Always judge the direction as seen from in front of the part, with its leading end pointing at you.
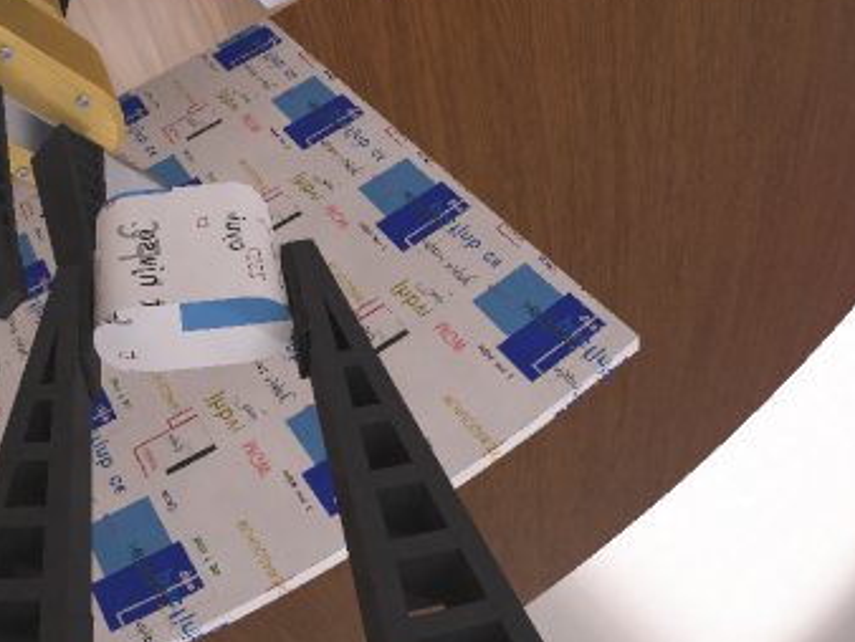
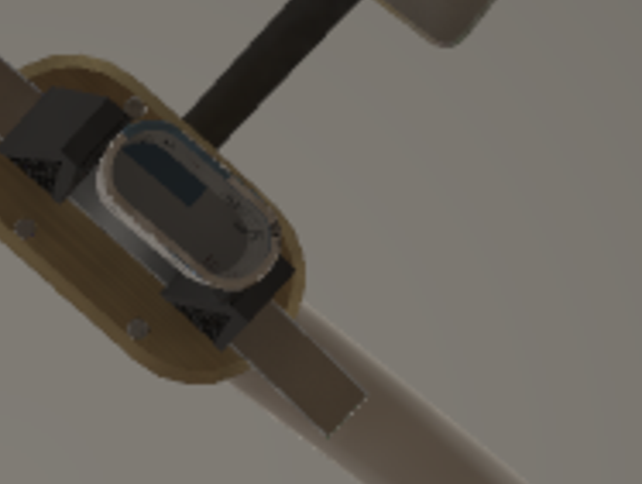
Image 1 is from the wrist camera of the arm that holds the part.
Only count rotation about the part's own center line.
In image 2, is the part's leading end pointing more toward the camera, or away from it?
toward
